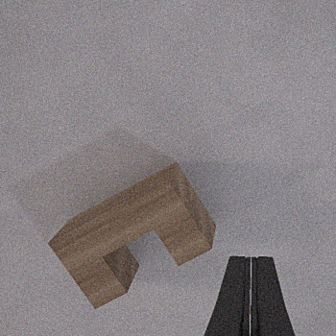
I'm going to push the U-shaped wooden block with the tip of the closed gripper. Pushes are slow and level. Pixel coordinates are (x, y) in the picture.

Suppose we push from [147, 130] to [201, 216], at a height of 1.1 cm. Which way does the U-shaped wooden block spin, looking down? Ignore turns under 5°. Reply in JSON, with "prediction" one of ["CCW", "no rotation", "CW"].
{"prediction": "CW"}
